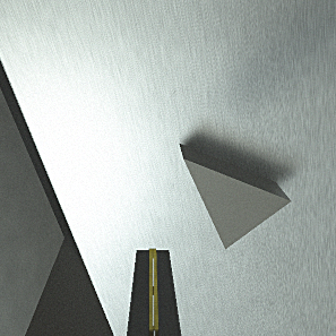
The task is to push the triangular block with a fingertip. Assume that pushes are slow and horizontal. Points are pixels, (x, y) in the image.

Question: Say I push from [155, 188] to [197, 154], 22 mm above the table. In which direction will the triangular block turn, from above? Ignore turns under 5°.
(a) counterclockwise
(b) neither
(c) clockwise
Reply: c
